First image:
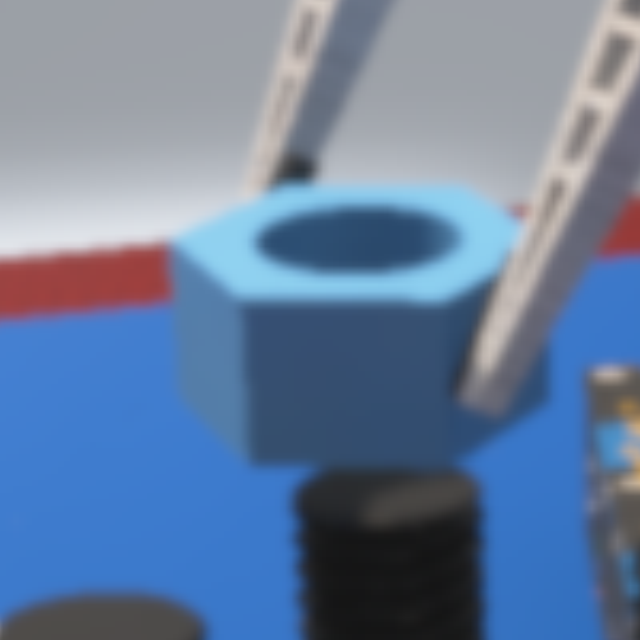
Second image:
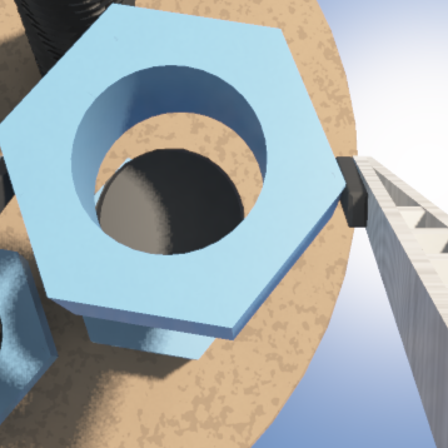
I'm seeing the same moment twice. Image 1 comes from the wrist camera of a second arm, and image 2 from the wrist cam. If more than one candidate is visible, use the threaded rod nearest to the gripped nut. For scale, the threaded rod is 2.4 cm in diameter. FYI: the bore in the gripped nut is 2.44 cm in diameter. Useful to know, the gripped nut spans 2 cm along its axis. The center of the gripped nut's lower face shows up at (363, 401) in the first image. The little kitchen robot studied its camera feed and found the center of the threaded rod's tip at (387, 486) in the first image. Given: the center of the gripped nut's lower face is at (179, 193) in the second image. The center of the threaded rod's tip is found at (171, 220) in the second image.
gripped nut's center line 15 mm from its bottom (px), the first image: (360, 282)
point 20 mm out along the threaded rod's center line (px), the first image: (380, 325)
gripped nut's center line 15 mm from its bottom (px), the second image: (172, 167)
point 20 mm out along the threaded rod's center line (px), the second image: (176, 199)
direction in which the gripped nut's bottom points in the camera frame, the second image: [0.00, 0.31, 0.95]
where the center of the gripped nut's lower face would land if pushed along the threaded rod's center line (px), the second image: (176, 204)
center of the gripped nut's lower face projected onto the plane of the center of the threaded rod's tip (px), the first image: (367, 489)
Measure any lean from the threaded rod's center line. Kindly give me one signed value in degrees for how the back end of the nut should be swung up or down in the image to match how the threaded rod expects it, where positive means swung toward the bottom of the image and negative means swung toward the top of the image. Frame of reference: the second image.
+3.1°
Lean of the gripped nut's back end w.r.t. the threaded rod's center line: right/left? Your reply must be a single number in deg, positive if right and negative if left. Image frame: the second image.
-5.9
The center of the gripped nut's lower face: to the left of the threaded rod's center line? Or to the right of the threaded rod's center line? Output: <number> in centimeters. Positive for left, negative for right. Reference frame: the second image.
-0.1
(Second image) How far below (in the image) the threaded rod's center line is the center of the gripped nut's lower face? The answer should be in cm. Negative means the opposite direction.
-0.2
